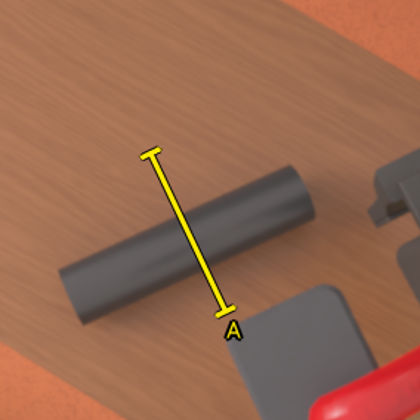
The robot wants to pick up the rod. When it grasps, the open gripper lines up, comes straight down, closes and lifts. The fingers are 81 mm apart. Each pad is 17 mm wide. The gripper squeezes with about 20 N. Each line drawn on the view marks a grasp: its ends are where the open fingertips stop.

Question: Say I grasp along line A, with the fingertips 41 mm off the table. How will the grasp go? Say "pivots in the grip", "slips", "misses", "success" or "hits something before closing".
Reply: misses
